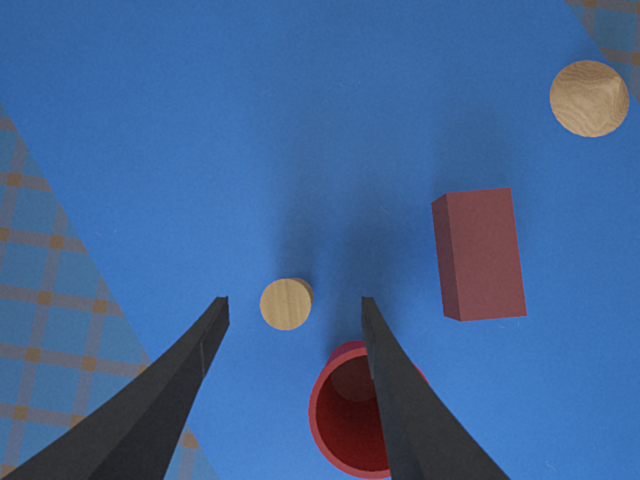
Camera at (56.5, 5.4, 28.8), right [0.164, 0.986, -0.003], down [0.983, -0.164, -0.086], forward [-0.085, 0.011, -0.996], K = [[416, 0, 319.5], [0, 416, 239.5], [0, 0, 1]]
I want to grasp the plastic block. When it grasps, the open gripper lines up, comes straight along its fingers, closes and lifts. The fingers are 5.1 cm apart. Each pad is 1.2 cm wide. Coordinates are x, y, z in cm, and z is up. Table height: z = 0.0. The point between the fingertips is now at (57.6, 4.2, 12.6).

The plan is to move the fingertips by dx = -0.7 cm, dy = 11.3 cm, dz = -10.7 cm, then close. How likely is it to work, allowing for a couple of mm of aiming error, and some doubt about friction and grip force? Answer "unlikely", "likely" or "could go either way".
likely

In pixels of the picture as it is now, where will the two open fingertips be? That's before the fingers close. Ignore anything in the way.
(436, 256) and (515, 256)

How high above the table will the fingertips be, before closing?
1.9 cm

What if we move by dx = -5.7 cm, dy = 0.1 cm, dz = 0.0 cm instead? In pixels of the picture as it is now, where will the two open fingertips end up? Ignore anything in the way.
(211, 168) and (339, 168)

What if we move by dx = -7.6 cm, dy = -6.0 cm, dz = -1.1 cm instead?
(70, 152) and (190, 152)
